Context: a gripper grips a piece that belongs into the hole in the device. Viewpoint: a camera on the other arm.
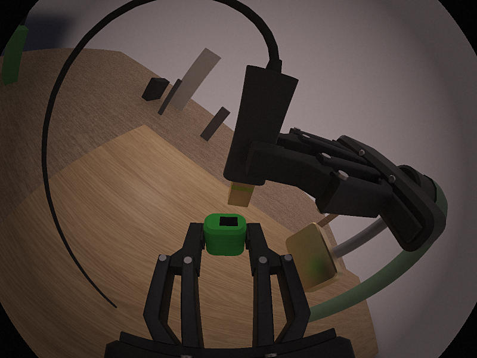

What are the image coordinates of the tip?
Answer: [237, 201]
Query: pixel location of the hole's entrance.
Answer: [228, 221]
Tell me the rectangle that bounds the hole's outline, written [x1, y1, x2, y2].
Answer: [219, 216, 237, 226]
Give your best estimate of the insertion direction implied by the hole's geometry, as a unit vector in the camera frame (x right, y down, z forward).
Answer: [-0.05, 0.88, 0.47]
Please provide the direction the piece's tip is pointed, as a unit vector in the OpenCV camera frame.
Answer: [-0.21, 0.81, 0.54]
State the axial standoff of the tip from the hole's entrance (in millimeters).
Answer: 19
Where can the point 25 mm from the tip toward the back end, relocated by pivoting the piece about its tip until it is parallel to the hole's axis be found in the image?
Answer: [239, 160]
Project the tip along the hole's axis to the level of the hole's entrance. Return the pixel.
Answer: [236, 224]
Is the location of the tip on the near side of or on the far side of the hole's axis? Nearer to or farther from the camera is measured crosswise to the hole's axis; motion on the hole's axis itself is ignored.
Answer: near side
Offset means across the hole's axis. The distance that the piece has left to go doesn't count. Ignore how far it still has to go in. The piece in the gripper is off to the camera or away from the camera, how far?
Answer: To the camera, 3 mm.
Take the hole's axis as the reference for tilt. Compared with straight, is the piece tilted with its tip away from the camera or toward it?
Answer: It's tilted with its tip away from the camera.
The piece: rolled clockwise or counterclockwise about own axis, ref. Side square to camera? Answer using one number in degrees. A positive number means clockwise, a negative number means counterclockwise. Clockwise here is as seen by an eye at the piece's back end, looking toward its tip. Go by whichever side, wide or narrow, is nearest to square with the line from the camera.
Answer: -11
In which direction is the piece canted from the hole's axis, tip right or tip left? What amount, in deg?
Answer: 9 degrees left
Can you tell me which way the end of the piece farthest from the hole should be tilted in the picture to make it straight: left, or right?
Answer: Left
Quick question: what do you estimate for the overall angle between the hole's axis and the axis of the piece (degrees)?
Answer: 11
